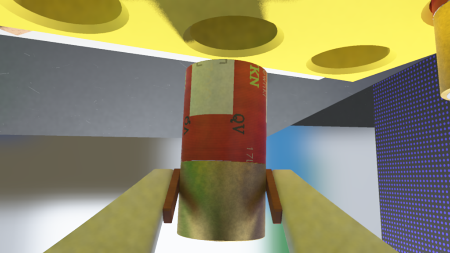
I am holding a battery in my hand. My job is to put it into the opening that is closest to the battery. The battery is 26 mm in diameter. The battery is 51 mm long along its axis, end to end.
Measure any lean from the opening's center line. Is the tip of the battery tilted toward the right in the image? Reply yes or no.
yes

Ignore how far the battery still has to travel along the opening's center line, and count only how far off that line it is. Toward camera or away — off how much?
4.4 mm away from the camera.

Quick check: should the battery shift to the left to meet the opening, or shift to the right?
It should shift to the right.

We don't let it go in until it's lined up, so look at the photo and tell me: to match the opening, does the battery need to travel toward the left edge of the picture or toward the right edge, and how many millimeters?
Toward the right edge, 2.2 mm
